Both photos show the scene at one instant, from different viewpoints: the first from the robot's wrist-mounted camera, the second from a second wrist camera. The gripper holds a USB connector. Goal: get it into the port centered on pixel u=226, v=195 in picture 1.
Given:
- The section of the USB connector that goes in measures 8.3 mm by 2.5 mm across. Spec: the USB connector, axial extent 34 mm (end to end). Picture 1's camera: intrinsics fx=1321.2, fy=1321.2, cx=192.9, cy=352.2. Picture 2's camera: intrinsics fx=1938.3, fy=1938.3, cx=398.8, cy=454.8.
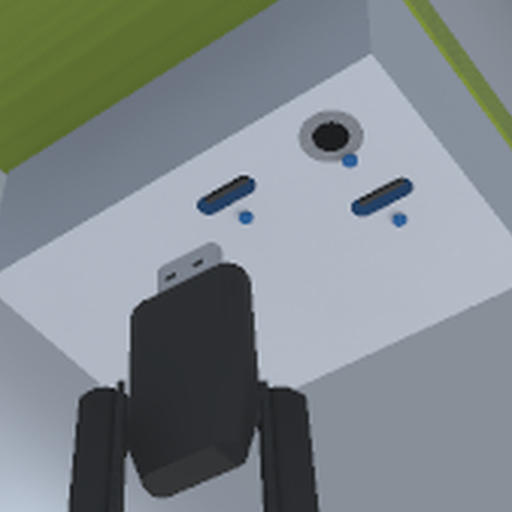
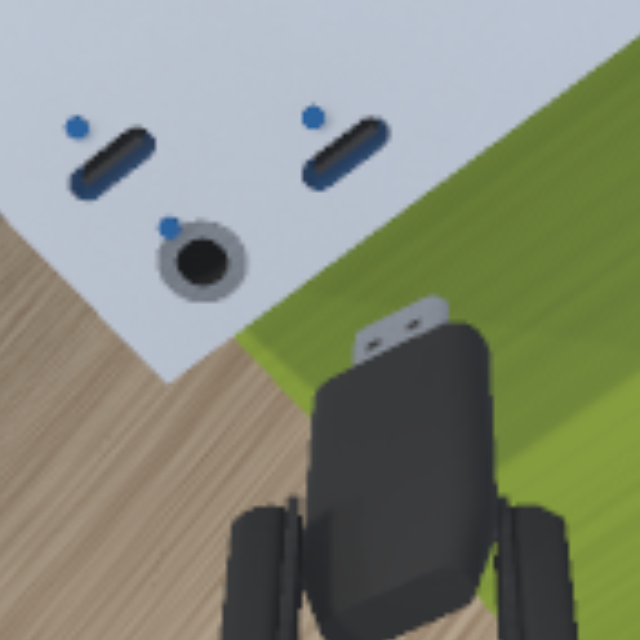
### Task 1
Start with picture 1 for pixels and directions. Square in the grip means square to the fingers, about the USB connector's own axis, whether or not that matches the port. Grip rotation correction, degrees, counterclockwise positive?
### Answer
-30.7°

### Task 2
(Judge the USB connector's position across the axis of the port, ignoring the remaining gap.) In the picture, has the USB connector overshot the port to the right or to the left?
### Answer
It has overshot to the left.

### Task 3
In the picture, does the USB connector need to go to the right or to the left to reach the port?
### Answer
It needs to go to the right.

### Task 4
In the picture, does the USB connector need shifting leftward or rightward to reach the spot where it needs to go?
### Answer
It needs shifting rightward.

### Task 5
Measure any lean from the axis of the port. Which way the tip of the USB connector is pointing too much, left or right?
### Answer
It points too much to the left.

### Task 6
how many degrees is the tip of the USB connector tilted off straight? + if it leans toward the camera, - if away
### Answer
-6.6°

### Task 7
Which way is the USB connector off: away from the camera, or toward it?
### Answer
toward

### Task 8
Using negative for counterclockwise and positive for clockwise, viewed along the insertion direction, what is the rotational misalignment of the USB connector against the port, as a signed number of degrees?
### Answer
+6.7°

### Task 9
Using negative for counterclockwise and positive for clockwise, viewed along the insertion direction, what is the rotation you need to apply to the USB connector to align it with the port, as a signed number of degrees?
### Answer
-6.7°

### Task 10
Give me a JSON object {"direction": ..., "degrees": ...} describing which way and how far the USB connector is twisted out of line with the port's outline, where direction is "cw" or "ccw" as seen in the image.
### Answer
{"direction": "cw", "degrees": 6.7}
